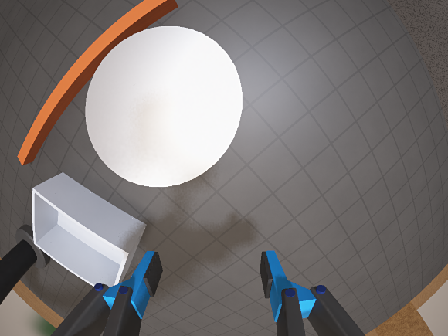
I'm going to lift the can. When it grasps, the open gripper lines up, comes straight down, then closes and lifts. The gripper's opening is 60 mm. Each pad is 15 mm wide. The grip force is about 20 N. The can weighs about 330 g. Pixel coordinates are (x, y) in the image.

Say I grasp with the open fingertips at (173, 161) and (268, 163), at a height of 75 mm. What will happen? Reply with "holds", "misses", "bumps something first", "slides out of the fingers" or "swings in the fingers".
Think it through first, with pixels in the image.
Way in: a finger hits the can at (146, 185).
Answer: bumps something first
